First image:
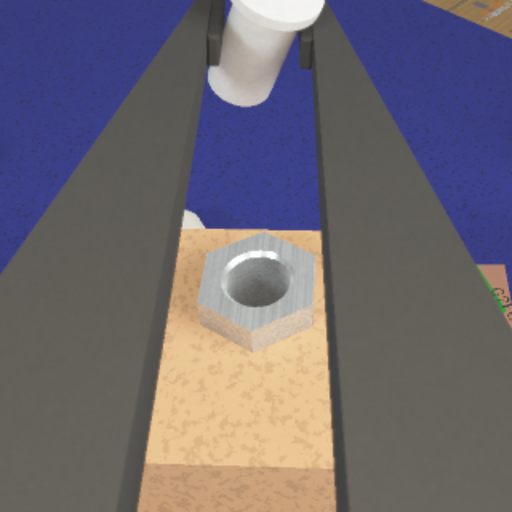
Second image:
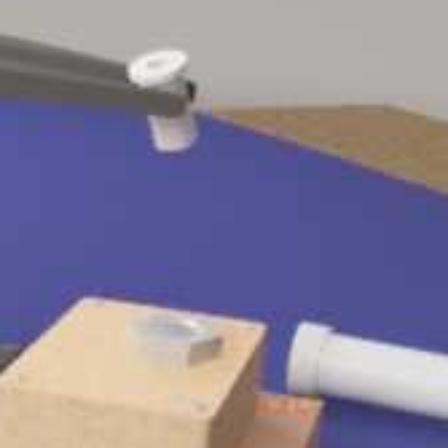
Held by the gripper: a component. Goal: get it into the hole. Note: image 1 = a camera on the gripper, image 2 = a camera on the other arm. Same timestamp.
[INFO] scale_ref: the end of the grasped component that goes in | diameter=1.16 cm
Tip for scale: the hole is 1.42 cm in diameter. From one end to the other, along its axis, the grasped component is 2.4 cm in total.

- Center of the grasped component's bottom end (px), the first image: (239,80)
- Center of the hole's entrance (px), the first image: (257,278)
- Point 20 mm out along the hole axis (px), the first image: (252,210)
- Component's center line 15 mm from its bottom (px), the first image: (262,23)
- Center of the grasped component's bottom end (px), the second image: (176,139)
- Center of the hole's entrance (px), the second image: (175,327)
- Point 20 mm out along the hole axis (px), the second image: (180,261)
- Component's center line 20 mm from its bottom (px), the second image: (160,76)
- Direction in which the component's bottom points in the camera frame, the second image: [0.25, 0.73, 0.64]
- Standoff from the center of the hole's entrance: 55 mm
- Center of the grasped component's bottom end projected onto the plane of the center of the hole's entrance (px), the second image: (164,326)
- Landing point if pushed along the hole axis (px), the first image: (257,289)
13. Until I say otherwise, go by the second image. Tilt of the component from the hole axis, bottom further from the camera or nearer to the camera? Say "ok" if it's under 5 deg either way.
Further
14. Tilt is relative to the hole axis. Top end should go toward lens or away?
away
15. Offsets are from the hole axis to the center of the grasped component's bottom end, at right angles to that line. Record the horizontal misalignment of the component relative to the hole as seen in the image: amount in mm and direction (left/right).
3 mm left
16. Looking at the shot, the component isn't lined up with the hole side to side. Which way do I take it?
Right
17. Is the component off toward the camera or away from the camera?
away from the camera
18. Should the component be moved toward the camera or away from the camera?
toward the camera
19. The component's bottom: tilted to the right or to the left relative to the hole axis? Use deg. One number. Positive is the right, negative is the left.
+15.6
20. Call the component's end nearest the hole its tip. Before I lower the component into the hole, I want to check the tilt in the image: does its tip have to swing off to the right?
No
